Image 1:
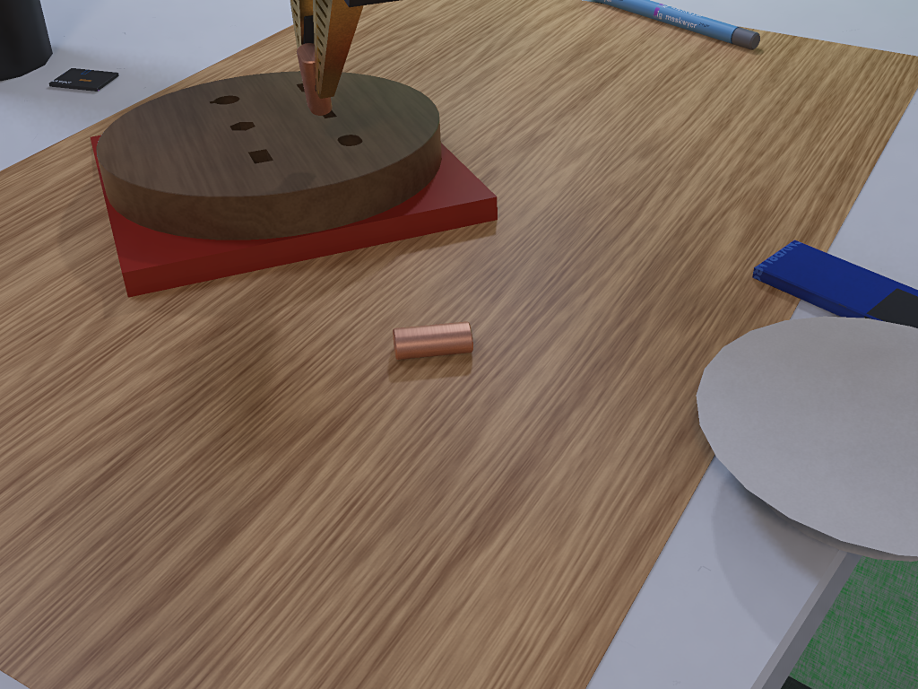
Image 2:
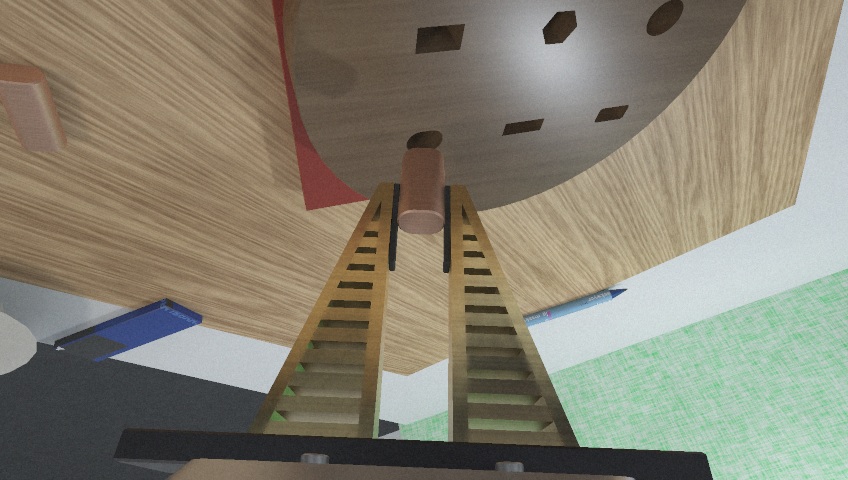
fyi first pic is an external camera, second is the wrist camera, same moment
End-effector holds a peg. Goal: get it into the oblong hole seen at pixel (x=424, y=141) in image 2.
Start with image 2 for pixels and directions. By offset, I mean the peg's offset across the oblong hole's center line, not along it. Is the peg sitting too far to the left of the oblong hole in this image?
Yes
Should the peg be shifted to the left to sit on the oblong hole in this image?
No
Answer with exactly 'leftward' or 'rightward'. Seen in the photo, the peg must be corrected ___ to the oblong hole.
rightward
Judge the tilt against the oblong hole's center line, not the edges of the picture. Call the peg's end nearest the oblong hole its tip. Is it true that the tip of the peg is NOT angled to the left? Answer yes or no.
yes
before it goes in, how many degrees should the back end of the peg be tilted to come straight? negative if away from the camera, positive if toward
-15°
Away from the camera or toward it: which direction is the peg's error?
Toward the camera.
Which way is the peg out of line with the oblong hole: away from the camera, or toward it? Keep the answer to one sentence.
It is out of line toward the camera.
